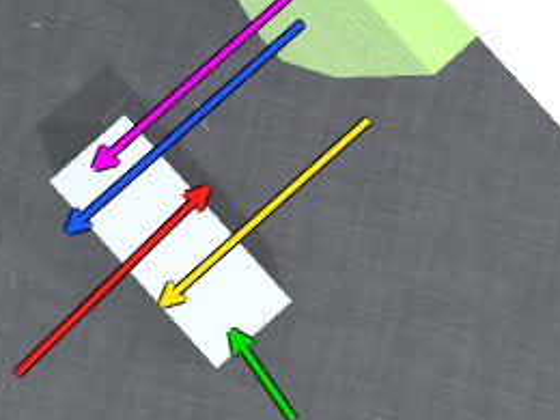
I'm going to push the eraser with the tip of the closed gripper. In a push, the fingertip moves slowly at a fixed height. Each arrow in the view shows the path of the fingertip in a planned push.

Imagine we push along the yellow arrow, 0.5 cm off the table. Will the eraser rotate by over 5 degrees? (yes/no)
yes
